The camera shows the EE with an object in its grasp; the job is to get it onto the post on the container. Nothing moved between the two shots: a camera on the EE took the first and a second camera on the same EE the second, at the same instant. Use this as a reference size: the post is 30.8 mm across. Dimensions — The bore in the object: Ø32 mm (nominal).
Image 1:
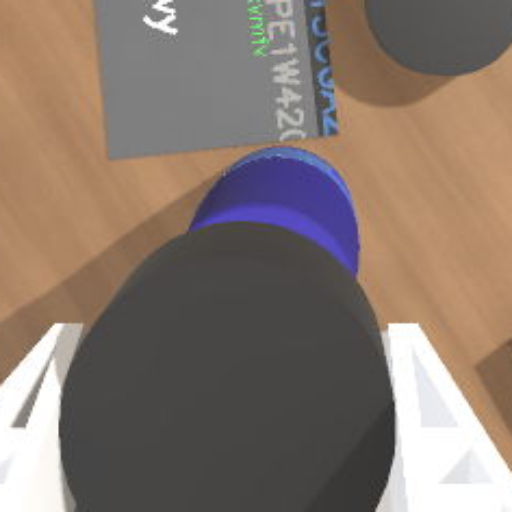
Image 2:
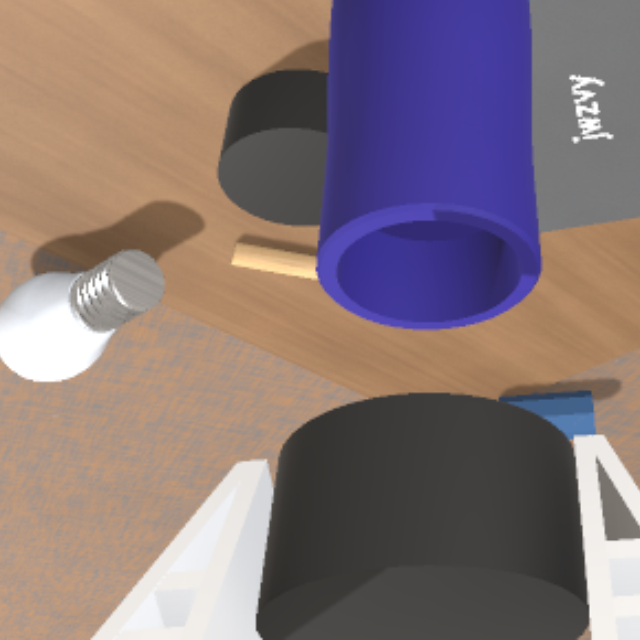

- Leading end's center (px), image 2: (428, 465)
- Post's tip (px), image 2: (429, 274)
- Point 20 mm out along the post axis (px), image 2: (428, 414)
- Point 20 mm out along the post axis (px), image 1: (245, 348)

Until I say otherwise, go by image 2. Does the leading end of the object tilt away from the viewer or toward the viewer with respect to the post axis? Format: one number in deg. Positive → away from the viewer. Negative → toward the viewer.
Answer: 3

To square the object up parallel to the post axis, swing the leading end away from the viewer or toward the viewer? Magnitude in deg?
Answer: 3° toward
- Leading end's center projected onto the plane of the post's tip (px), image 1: (257, 307)
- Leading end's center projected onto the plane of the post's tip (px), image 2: (429, 275)

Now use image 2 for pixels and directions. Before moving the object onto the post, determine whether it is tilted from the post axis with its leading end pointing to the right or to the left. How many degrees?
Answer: 1° right

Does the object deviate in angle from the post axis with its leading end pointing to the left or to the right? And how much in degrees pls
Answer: 1° right

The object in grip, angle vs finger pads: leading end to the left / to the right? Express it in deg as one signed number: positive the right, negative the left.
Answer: 0
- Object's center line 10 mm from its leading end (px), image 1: (234, 397)
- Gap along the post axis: 26.3 mm
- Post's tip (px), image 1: (257, 308)
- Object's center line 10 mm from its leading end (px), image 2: (426, 552)
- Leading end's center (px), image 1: (241, 363)
